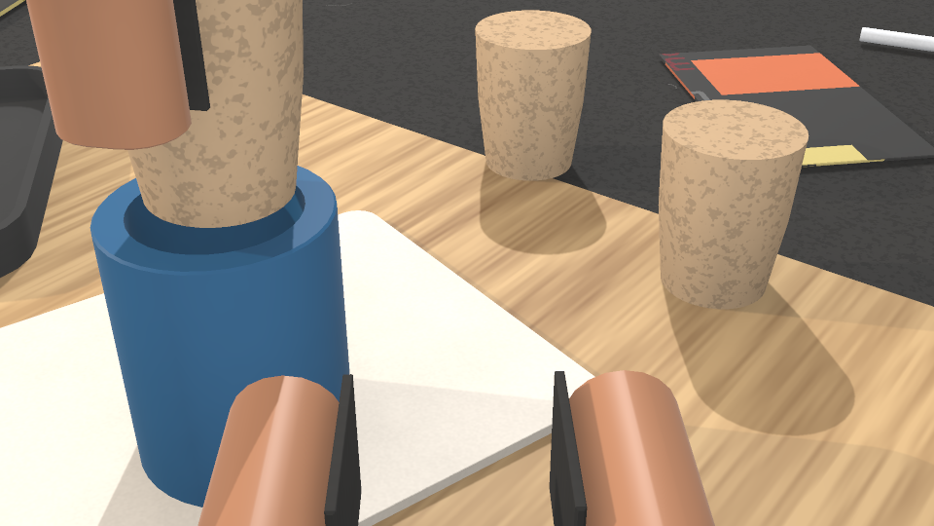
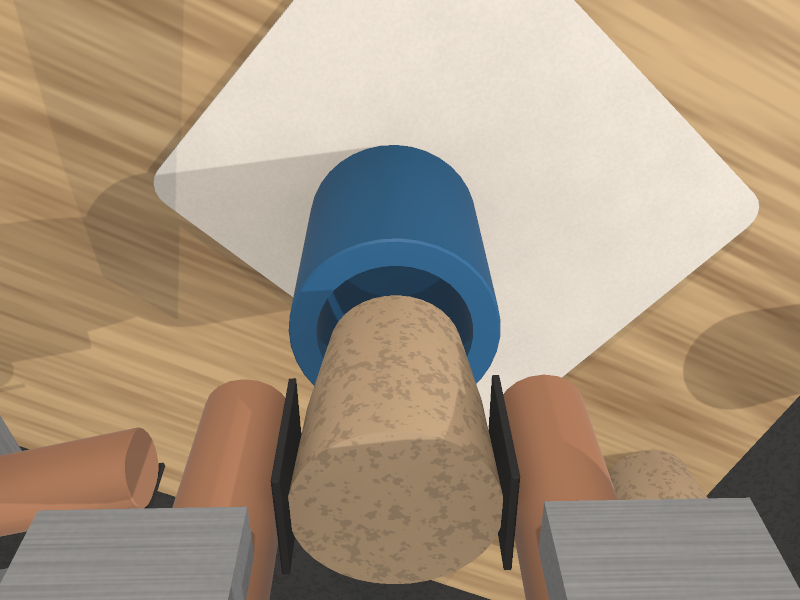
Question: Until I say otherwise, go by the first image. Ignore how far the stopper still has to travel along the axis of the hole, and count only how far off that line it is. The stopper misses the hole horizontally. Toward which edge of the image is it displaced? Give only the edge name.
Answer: right
